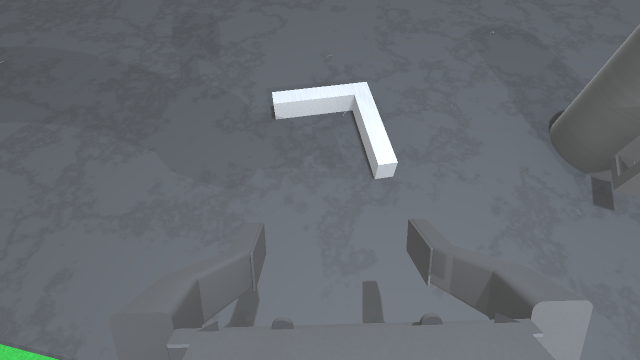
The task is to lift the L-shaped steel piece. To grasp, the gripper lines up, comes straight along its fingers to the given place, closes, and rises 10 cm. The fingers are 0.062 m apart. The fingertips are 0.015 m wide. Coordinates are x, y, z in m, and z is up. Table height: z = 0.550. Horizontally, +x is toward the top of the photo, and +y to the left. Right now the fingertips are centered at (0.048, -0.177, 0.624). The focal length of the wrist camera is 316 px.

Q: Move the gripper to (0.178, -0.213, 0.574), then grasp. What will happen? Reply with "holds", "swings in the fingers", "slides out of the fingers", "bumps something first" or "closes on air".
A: slides out of the fingers
